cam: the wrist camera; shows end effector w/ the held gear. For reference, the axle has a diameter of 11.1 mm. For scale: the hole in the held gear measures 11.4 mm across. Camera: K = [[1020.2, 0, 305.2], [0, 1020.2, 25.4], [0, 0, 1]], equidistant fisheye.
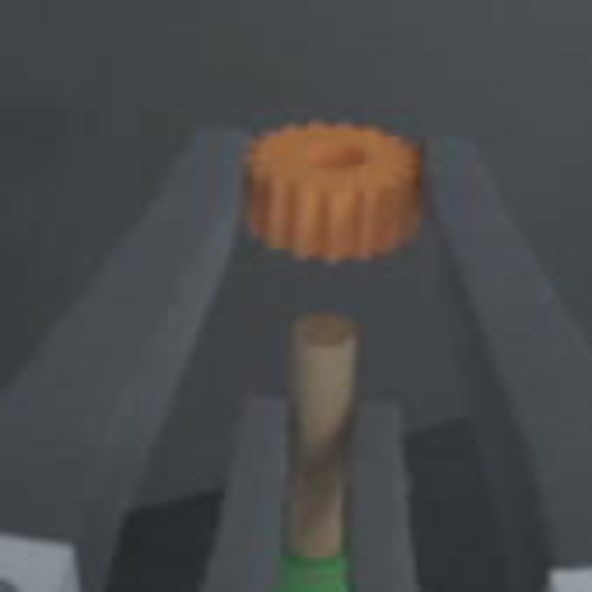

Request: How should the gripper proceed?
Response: It's lined up and straight, so guide it straight on.
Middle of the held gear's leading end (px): (329, 219)
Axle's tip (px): (324, 330)
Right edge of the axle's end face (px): (355, 331)
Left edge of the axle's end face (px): (293, 328)
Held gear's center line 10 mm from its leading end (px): (332, 165)
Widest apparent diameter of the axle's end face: 62 px
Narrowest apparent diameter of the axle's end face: 33 px
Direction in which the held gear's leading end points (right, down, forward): [-0.03, 0.96, 0.28]
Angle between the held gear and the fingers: 90°
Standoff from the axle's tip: 22.6 mm
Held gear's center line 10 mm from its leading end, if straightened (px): (332, 165)
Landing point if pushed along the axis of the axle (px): (324, 330)
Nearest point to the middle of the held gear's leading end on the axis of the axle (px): (329, 219)
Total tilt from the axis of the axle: 0°
